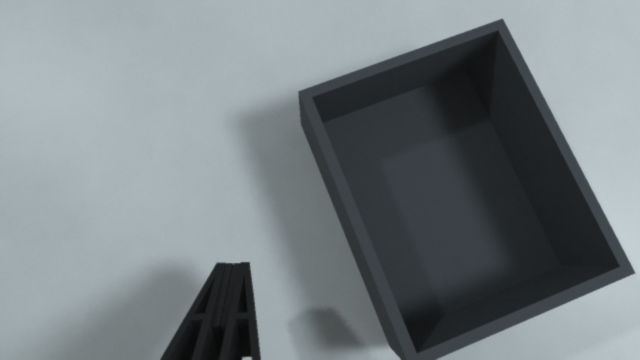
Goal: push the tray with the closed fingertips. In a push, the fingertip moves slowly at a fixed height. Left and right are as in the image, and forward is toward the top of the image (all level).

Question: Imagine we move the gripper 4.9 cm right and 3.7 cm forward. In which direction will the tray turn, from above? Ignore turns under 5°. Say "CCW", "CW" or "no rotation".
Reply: CW
